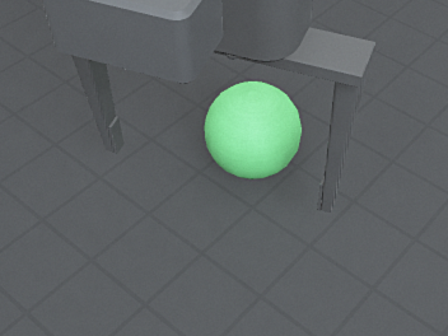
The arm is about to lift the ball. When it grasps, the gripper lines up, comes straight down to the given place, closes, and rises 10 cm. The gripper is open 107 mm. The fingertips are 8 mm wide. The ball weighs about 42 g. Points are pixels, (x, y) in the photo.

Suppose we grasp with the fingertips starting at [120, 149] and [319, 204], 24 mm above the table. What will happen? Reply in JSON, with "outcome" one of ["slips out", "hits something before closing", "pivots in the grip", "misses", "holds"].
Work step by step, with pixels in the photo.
Way in: clear.
Between the pads: nothing. They close 5 mm to the side of it.
Answer: {"outcome": "misses"}
